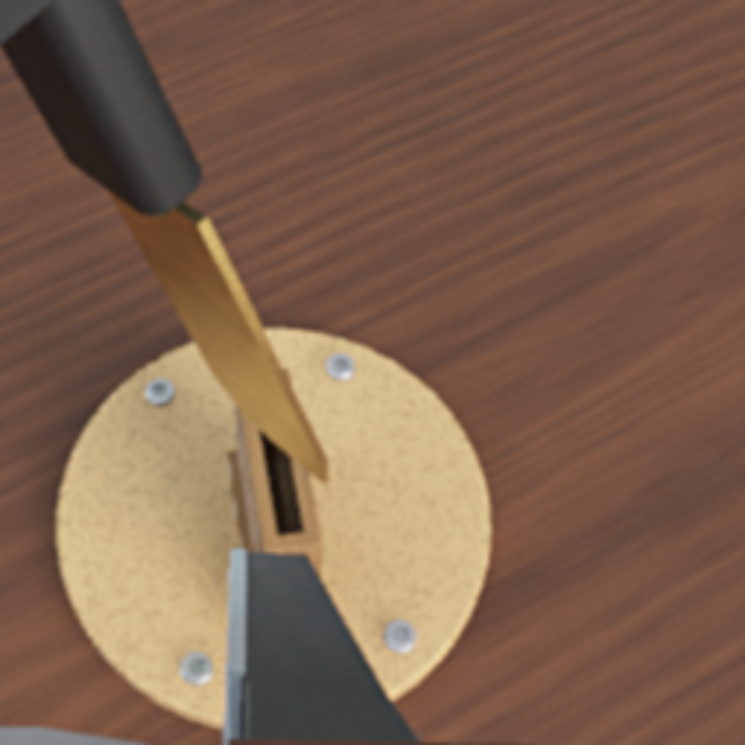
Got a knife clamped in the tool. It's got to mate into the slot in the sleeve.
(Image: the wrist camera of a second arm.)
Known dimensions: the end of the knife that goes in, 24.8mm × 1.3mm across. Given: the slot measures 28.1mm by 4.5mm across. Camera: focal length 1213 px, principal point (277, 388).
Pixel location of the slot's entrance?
(277, 456)
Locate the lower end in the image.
(286, 449)
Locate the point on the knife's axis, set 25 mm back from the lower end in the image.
(224, 335)
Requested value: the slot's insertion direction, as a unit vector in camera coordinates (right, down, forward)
[0.00, 0.50, 0.87]
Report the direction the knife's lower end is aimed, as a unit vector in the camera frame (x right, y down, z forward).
[0.31, 0.61, 0.73]
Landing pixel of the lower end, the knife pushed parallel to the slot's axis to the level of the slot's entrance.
(284, 526)
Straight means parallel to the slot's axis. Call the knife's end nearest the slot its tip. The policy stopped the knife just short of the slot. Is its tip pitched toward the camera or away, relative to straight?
Its tip is pitched toward the camera.
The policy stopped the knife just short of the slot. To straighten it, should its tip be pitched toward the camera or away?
Its tip should be pitched away from the camera.
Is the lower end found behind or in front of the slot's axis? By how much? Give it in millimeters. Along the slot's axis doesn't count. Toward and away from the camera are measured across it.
12 mm in front
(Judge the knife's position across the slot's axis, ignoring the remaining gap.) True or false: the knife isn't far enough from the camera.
True
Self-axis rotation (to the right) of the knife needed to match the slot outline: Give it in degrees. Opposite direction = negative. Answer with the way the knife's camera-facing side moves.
-31
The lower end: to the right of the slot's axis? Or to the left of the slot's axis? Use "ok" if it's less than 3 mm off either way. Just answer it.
ok
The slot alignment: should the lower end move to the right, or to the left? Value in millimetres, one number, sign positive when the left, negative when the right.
1
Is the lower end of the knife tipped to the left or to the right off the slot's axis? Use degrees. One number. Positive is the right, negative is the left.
19
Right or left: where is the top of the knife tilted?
left
